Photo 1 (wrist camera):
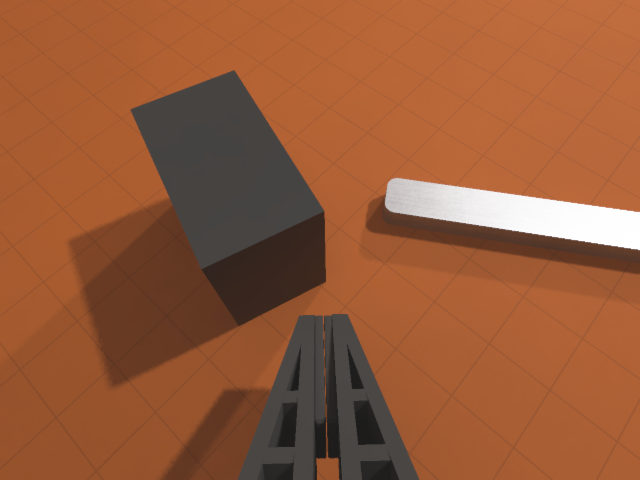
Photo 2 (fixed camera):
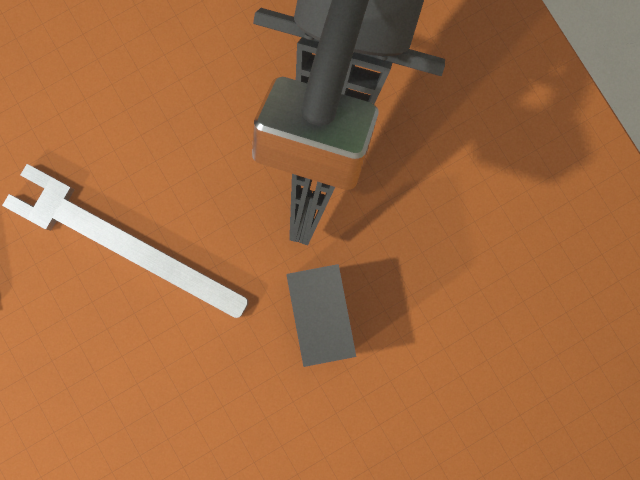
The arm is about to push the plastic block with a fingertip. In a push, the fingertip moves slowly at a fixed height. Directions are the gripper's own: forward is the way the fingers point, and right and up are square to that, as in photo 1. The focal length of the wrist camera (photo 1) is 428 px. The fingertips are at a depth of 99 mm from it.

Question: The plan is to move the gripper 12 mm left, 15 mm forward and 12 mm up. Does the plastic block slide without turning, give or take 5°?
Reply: Yes.

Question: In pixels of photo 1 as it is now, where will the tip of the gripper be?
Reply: (273, 256)

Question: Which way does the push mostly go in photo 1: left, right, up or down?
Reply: up

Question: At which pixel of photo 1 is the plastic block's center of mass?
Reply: (236, 203)
